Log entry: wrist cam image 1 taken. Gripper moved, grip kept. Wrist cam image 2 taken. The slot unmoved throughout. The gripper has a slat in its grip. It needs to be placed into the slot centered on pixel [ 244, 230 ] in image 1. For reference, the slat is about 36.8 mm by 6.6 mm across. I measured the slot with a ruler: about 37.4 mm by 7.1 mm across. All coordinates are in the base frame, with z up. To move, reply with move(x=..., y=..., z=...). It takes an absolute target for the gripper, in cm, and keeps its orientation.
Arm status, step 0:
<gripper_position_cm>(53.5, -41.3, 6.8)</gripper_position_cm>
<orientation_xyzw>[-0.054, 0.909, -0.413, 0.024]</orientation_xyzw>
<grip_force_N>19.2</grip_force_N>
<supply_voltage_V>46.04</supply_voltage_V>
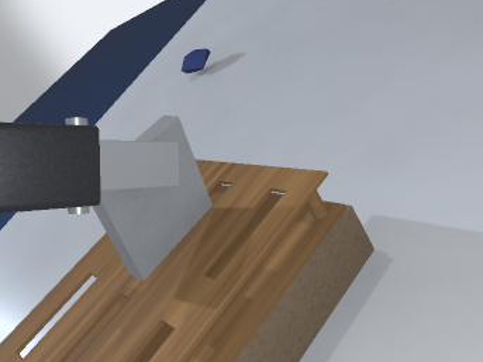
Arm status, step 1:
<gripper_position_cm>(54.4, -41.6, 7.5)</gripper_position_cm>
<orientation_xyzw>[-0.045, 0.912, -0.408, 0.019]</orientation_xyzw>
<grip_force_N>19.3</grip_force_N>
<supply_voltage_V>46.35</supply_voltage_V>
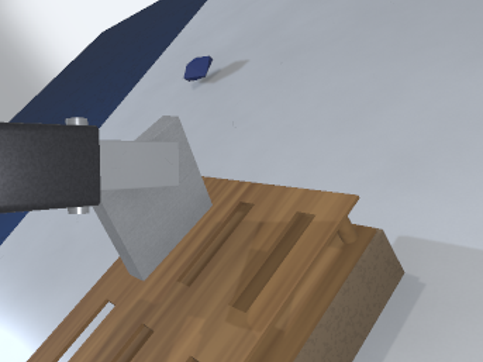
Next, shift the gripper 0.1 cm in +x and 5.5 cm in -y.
move(x=54.5, y=-47.1, z=7.5)
